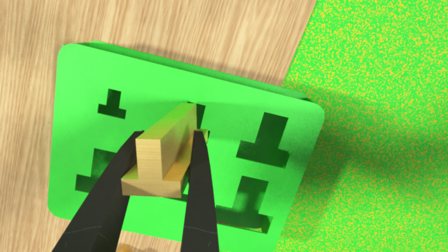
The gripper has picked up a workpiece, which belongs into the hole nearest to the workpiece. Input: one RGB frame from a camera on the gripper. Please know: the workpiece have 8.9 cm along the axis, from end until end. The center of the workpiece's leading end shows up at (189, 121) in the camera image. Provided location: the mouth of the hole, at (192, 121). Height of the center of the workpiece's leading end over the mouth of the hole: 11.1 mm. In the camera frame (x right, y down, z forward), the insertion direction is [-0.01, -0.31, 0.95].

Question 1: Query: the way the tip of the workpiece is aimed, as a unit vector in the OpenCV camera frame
[0.09, -0.24, 0.97]
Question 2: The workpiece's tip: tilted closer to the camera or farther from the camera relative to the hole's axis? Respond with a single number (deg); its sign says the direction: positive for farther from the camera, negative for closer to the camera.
2.2
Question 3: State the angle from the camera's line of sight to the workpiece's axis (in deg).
18.4°
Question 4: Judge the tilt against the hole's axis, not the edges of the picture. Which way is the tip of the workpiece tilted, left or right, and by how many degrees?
Right, 6.9 degrees
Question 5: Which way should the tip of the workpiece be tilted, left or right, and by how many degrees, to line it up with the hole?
Left, 6.9 degrees
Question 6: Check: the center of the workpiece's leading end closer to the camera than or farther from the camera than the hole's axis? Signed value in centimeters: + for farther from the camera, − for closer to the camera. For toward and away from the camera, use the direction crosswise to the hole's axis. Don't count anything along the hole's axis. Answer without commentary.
-0.35
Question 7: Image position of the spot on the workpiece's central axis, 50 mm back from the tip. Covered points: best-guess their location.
(172, 141)
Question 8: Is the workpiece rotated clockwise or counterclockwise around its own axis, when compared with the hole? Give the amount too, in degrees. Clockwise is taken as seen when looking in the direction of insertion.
Counterclockwise, 14.2°
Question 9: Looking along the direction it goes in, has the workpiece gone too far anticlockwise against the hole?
Yes
